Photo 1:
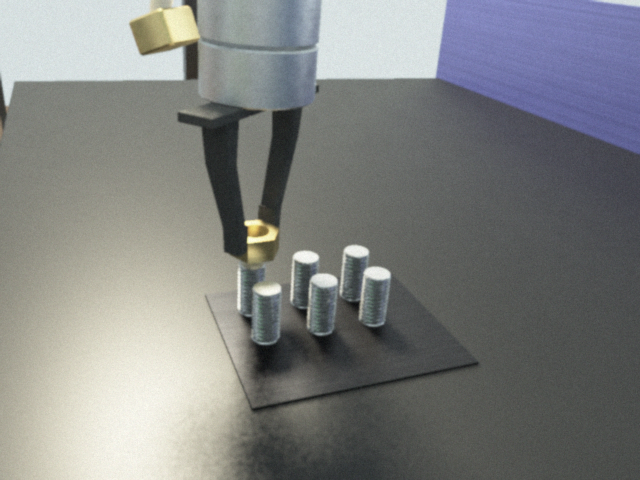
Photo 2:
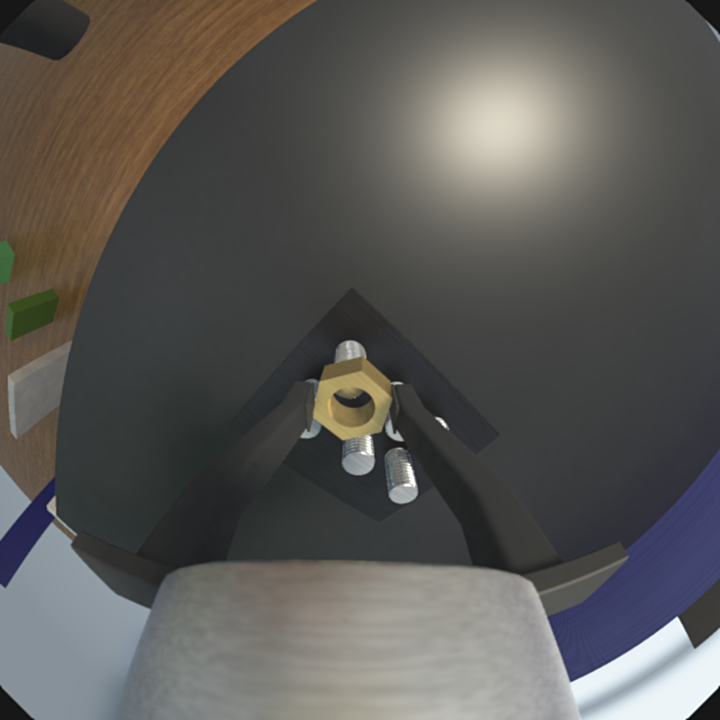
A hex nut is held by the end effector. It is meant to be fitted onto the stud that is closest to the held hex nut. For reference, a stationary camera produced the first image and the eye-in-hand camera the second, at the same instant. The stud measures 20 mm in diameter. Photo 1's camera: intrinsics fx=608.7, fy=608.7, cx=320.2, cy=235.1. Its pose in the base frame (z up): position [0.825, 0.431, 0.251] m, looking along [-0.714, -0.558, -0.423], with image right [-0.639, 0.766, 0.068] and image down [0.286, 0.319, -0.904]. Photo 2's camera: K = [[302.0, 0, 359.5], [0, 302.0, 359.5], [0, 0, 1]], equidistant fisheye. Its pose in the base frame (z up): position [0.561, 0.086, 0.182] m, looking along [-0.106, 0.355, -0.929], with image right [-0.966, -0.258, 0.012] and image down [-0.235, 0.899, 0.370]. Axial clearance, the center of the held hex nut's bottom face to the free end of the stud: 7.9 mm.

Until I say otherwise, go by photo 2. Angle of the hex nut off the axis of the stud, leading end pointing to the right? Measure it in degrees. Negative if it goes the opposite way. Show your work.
Leading end at x=353, y=389
10 mm back along its center line: x=352, y=400
If it were straight, that would be at x=353, y=399
The difference has a component of 0.8 px to the left
At about 2.18 px/mm, that's 0.8 / 2.18 = 0.4 mm
Its rear end leans asin(0.4 / 10) = 2° that way, so its leading end points to the right
Answer: 2
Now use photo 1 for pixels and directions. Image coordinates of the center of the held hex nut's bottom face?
x=254, y=252
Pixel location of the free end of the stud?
x=252, y=262
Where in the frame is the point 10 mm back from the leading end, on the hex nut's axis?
x=254, y=239
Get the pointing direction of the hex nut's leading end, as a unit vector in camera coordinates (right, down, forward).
[-0.06, 0.89, 0.46]
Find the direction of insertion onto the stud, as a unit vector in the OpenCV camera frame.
[-0.07, 0.90, 0.42]
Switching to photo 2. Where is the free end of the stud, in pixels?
x=348, y=382
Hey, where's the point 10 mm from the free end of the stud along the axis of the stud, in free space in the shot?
x=348, y=391
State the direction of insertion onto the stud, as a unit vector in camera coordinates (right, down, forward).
[-0.01, -0.37, 0.93]
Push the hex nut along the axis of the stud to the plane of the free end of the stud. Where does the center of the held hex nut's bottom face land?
x=353, y=382
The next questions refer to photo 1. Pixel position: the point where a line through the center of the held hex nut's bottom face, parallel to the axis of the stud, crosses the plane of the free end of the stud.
x=254, y=261
